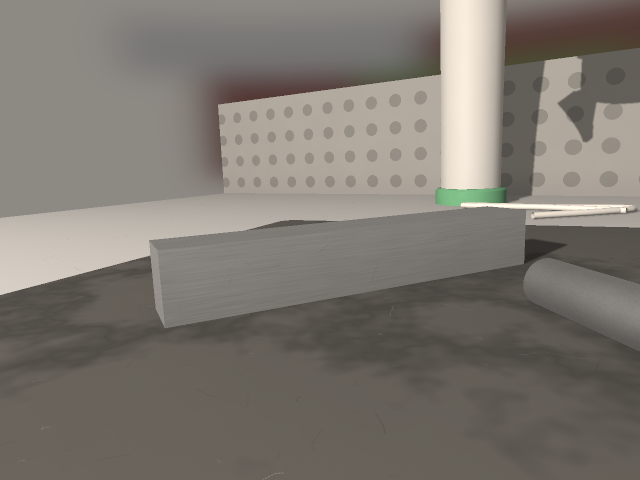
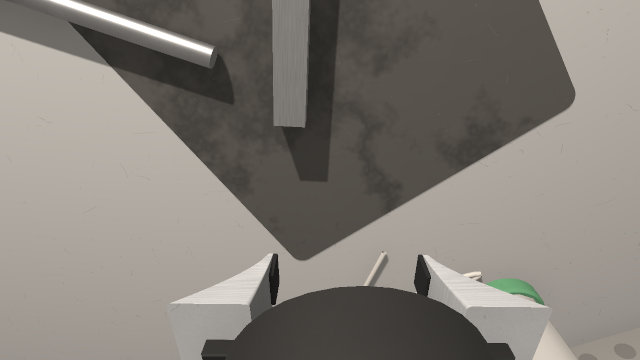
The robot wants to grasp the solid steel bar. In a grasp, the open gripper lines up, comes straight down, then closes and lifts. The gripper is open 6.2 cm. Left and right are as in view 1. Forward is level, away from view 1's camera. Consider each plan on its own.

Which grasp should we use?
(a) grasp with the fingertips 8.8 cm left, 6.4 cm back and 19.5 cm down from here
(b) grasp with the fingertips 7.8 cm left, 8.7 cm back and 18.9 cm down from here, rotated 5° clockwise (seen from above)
(b)

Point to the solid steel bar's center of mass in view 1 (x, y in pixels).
(361, 253)

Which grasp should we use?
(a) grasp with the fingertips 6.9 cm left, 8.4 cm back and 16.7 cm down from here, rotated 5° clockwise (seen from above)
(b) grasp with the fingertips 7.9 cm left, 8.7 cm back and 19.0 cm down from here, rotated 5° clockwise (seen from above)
(b)
